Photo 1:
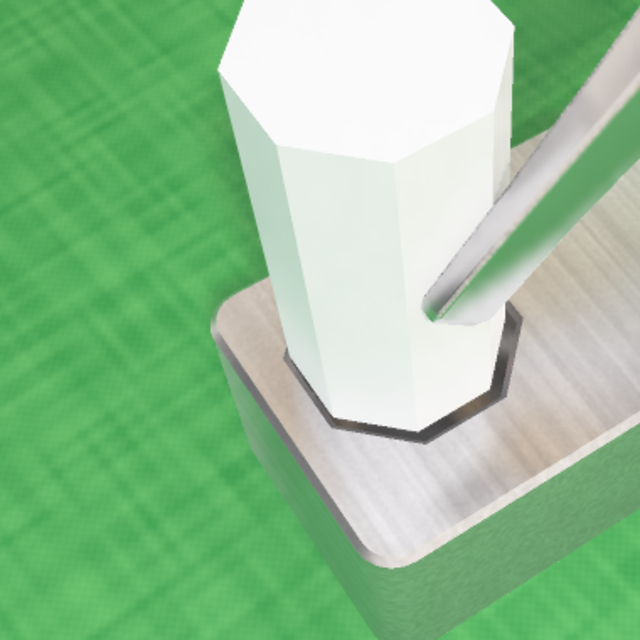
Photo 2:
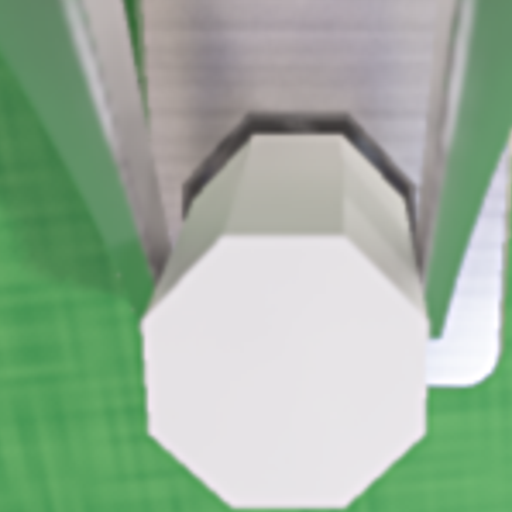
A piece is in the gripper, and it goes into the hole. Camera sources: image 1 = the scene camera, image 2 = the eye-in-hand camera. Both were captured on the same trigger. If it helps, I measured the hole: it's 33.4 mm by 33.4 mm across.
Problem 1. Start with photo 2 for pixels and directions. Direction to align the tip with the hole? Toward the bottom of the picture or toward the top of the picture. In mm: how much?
Up, 1.0 mm

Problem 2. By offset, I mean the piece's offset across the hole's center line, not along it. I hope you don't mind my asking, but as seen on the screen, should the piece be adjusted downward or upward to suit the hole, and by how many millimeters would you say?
Upward, 1.0 mm
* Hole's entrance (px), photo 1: (404, 338)
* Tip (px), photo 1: (398, 336)
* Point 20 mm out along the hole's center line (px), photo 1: (397, 264)
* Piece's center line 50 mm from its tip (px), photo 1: (375, 121)
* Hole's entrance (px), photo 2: (299, 234)
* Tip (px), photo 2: (299, 243)
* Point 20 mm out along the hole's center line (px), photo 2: (296, 268)
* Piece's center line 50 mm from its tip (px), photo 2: (289, 344)
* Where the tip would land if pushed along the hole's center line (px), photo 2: (299, 241)
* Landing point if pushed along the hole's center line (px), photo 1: (398, 341)
